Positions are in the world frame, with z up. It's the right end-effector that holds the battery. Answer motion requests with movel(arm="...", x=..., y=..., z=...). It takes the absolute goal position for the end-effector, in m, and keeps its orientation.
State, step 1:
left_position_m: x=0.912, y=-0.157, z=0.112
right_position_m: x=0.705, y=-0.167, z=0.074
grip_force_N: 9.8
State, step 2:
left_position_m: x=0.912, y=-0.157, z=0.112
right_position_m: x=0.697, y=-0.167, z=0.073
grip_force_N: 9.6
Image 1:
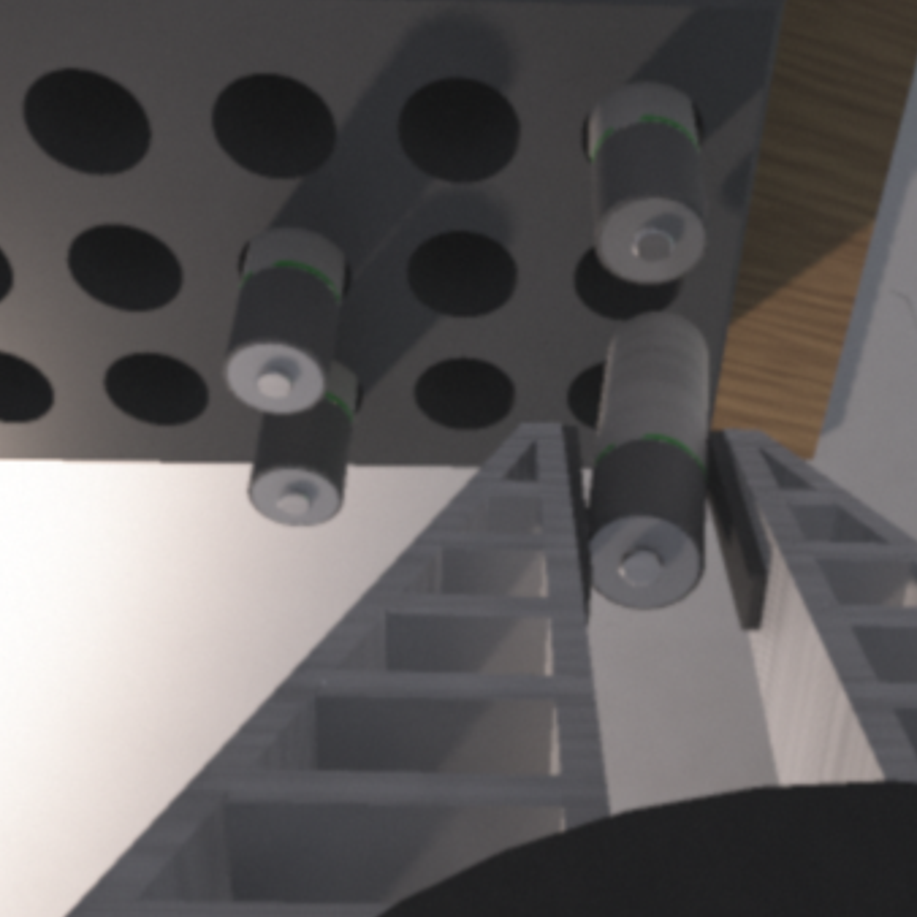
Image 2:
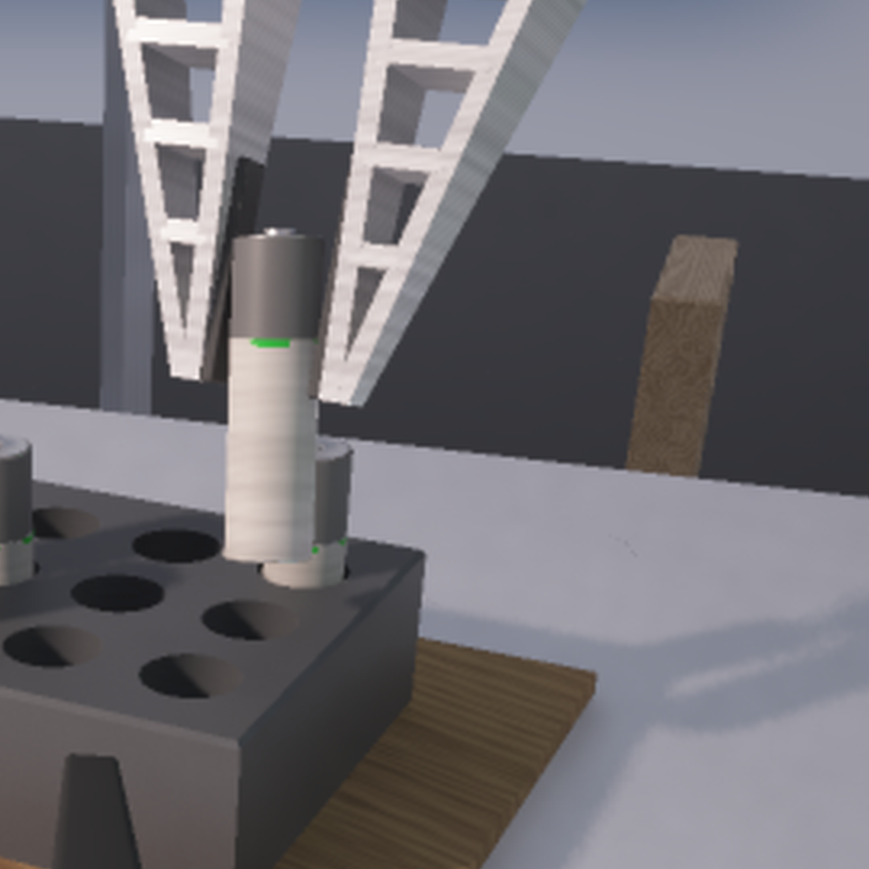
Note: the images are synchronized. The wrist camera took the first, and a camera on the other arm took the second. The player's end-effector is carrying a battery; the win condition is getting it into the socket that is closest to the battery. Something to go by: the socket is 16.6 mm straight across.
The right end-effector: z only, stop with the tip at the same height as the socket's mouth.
movel(arm="right", x=0.697, y=-0.167, z=0.060)
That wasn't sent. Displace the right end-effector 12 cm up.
movel(arm="right", x=0.697, y=-0.167, z=0.193)
